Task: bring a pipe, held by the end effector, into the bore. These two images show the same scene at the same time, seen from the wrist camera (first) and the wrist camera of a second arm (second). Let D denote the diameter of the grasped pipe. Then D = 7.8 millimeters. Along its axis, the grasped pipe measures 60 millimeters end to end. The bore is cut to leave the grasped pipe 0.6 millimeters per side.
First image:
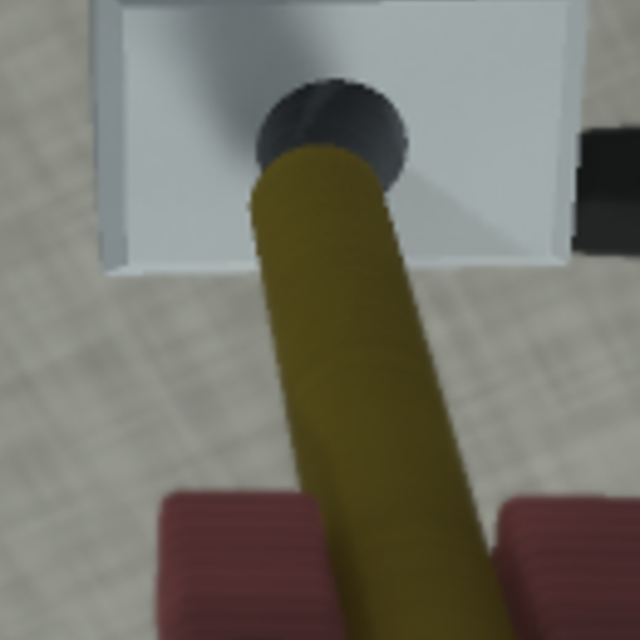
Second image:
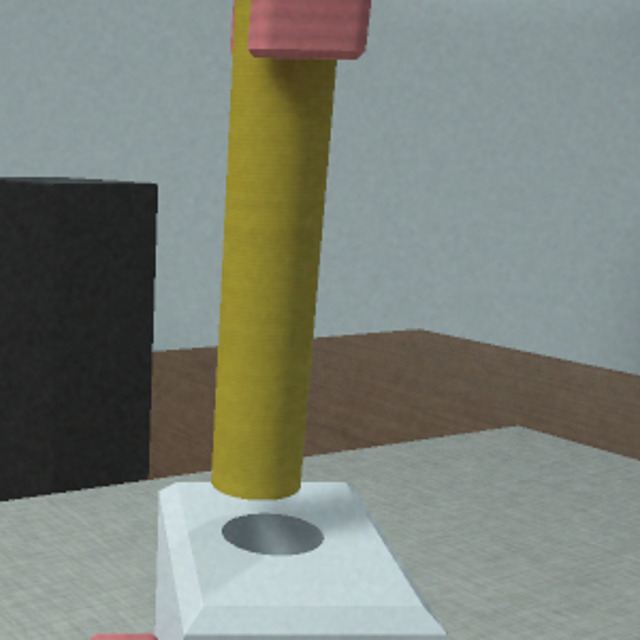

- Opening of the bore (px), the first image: x=331, y=148
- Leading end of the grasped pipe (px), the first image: x=316, y=205
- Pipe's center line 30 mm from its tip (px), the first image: x=387, y=502
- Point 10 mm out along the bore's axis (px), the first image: x=352, y=227
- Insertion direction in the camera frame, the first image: [0.01, -0.40, 0.92]
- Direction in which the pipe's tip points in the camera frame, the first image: [0.01, -0.40, 0.92]
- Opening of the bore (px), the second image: x=272, y=533
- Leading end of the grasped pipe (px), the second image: x=255, y=483
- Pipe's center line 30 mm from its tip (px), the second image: x=279, y=124
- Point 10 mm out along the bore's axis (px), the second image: x=280, y=427
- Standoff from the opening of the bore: 4.3 mm
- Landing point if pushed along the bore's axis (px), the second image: x=252, y=527
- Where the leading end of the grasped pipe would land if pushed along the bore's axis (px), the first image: x=309, y=172
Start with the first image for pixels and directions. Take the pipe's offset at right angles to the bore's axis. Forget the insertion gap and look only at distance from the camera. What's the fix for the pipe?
Move it toward the camera.
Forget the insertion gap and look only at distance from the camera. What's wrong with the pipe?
Too far from the camera.
